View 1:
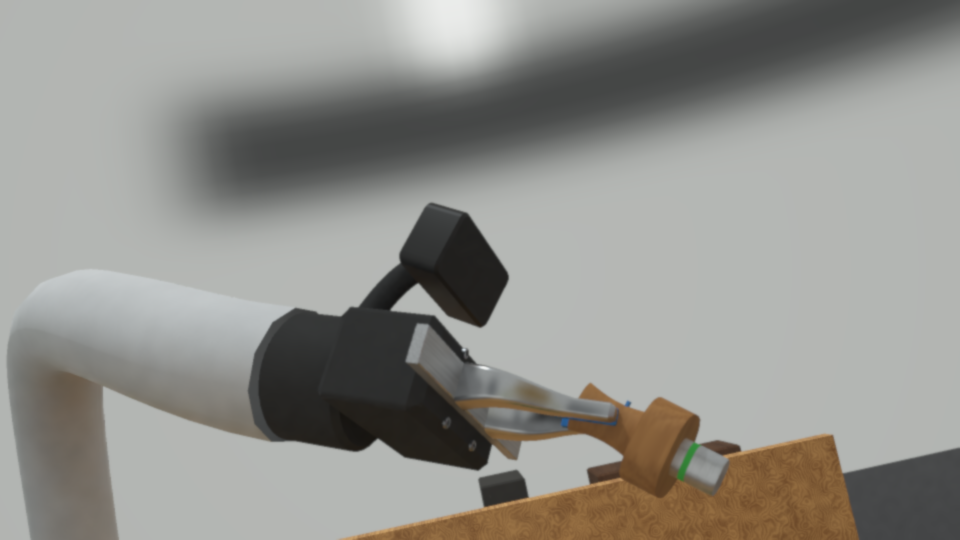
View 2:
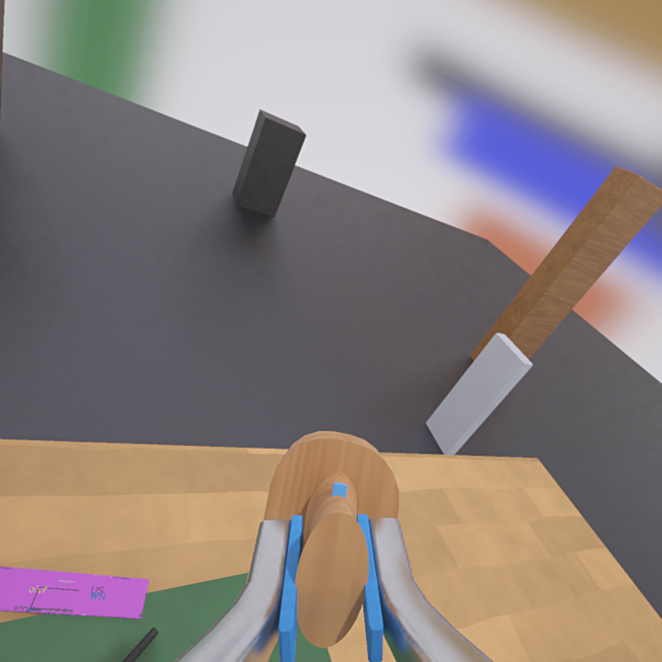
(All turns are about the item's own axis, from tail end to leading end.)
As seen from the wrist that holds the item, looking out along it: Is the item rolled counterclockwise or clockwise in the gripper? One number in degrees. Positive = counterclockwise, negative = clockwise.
-11
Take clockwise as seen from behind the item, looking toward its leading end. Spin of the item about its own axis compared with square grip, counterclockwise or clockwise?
clockwise
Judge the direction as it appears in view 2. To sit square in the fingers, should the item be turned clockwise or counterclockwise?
counterclockwise
